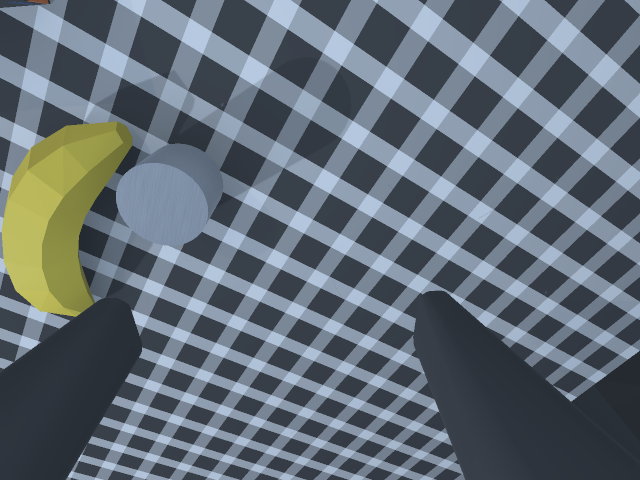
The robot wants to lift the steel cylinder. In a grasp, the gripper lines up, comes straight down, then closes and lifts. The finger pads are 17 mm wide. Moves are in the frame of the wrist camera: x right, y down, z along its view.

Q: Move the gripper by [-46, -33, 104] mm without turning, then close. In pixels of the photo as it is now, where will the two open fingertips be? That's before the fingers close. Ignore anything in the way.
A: [149, 214] and [274, 211]

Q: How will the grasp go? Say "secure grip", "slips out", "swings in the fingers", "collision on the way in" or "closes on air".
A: collision on the way in

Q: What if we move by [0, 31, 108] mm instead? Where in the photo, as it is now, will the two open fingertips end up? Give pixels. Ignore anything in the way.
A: [239, 337] and [362, 334]
